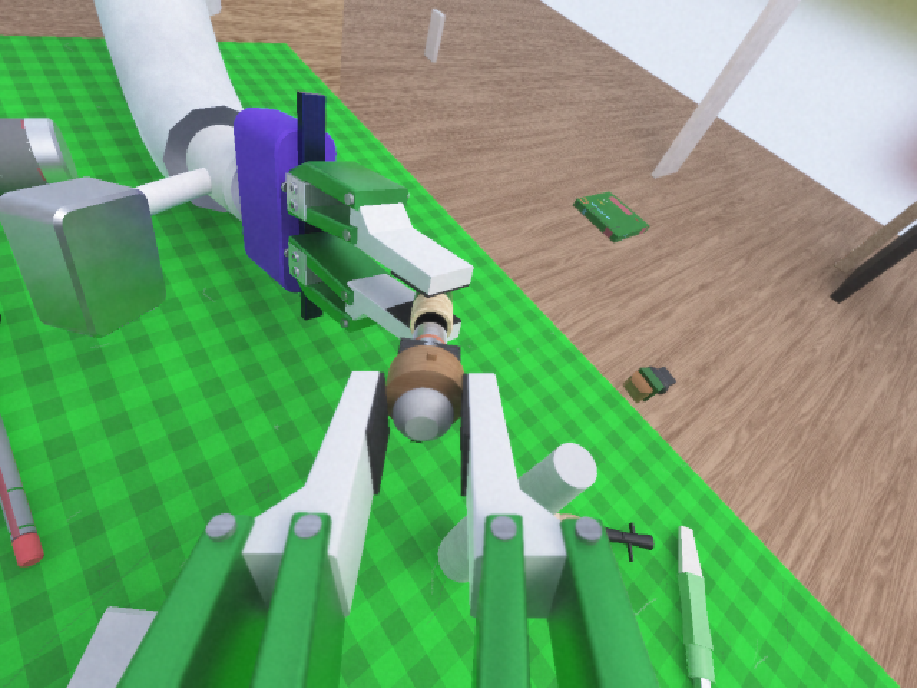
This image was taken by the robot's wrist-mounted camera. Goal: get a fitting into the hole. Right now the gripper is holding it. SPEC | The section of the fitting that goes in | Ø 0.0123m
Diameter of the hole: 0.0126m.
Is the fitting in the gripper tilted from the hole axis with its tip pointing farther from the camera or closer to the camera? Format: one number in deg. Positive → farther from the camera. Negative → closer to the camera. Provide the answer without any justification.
0

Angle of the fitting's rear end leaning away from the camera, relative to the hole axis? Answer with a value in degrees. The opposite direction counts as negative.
0

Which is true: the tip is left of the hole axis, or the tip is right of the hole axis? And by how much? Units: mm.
0.0 mm

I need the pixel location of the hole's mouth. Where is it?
[431, 327]

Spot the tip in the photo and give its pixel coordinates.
[430, 336]

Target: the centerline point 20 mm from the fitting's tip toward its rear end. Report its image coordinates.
[427, 370]

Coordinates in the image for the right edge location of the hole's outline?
[447, 328]

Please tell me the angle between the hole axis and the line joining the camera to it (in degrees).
32

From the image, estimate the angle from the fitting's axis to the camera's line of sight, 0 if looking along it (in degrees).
33

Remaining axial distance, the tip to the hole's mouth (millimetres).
6.4 mm

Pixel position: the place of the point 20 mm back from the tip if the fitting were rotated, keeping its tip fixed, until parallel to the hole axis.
[427, 370]

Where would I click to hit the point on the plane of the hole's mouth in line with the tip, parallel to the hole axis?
[431, 326]
